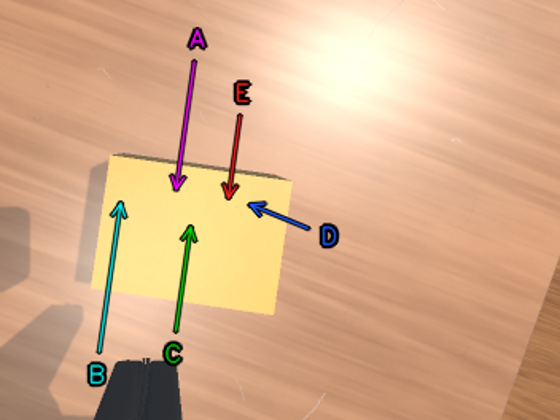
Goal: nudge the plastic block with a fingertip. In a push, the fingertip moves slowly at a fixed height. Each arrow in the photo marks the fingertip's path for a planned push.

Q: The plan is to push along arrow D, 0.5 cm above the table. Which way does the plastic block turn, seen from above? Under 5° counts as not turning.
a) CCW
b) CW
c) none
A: a
